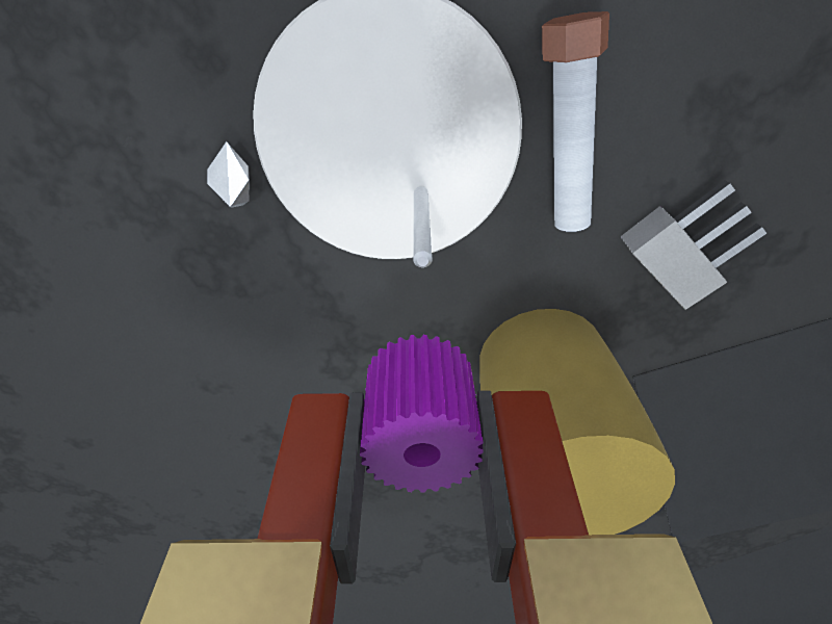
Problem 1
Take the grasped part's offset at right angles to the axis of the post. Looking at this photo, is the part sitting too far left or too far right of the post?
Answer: It's sitting too far left.

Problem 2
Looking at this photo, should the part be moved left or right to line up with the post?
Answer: It should be moved right.

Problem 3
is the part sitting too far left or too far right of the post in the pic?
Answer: too far left

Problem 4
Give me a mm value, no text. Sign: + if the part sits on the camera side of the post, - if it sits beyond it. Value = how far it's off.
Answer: -2.3
